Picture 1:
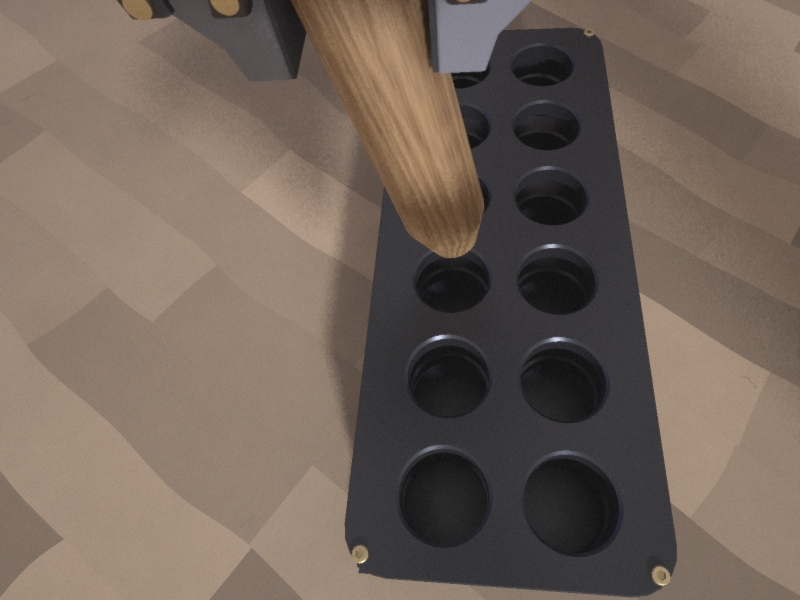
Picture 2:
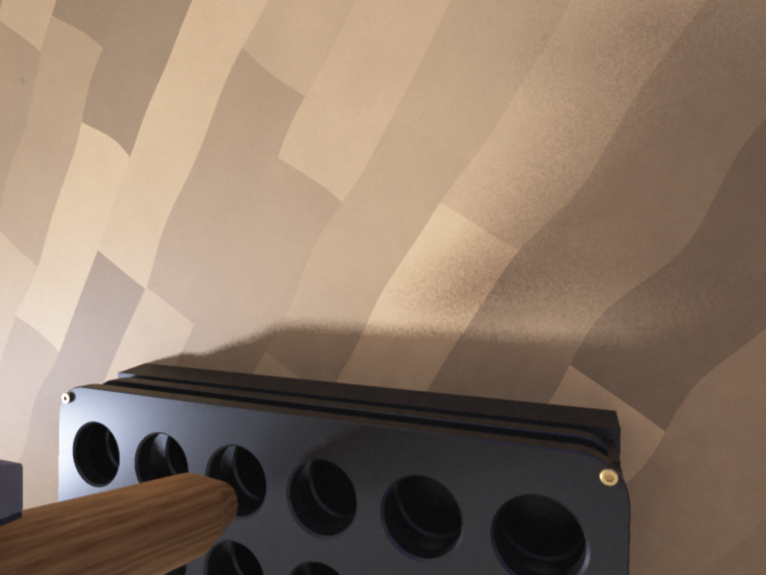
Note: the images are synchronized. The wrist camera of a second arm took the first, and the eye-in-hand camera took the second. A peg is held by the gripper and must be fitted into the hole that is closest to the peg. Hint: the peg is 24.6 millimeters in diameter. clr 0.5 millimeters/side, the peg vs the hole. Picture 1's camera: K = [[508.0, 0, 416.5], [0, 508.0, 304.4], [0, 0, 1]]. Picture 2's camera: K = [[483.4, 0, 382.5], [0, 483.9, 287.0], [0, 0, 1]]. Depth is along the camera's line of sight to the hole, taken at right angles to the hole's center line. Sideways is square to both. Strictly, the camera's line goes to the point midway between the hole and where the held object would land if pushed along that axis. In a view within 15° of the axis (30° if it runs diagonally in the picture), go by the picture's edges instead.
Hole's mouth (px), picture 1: (451, 277)
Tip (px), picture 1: (453, 238)
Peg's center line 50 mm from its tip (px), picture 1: (408, 118)
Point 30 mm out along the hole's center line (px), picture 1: (449, 225)
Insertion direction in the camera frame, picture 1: [0.09, 0.45, 0.89]
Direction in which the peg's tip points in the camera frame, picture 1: [0.28, 0.46, 0.85]
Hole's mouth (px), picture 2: (235, 481)
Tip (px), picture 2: (218, 504)
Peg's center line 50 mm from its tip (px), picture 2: (81, 552)
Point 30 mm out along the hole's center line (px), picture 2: (172, 518)
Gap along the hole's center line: 16 mm
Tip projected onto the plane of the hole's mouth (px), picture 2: (247, 486)
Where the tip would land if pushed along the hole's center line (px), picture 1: (454, 263)

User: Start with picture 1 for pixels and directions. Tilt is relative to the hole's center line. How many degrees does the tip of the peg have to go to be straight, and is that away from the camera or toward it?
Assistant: 2°, away from the camera

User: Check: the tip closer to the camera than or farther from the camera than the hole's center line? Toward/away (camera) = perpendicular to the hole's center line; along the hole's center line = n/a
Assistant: Farther

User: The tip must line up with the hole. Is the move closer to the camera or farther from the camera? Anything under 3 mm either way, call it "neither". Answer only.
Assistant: Closer

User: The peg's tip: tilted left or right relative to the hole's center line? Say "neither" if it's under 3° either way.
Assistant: Right

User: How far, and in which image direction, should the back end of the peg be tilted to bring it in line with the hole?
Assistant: 11° to the right

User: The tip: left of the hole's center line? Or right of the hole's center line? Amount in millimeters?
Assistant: Right, 1 mm
